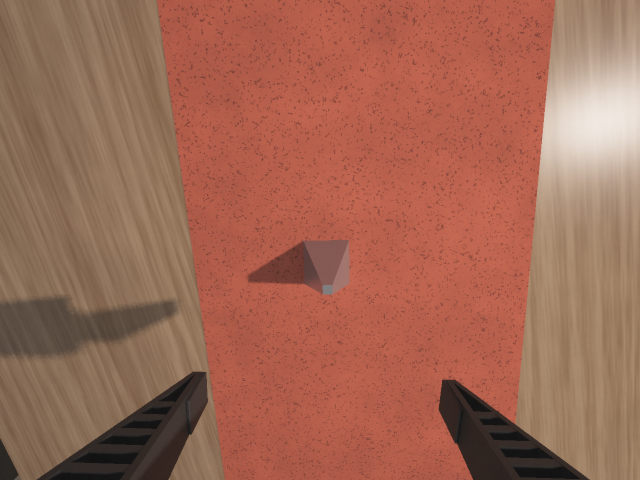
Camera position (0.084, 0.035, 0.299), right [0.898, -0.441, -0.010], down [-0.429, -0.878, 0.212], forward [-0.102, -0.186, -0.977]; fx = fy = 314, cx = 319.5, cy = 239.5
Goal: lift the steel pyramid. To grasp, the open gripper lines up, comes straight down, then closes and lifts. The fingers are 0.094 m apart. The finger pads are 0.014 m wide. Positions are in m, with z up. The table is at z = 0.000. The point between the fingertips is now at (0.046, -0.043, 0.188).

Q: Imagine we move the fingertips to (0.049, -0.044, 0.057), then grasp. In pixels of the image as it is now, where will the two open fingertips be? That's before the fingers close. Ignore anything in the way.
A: (269, 279) and (385, 283)

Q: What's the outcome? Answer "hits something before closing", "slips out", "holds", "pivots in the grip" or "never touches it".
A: holds

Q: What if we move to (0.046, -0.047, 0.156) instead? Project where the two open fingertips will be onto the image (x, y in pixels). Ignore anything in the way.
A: (234, 351) and (420, 357)

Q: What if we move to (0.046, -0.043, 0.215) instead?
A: (177, 442) and (470, 452)

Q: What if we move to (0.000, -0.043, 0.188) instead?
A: (112, 428) and (336, 436)

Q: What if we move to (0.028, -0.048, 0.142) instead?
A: (213, 351) and (382, 356)

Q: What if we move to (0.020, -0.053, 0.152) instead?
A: (199, 376) and (375, 382)

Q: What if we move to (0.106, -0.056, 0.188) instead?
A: (356, 356) and (596, 364)

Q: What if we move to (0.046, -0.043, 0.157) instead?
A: (229, 345) and (417, 351)
